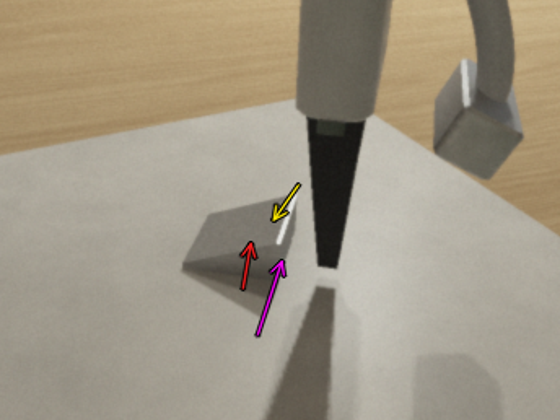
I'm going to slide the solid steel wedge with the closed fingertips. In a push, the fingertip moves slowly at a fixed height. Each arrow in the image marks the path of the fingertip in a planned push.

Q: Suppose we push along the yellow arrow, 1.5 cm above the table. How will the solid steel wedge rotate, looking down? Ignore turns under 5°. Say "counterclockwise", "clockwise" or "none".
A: clockwise
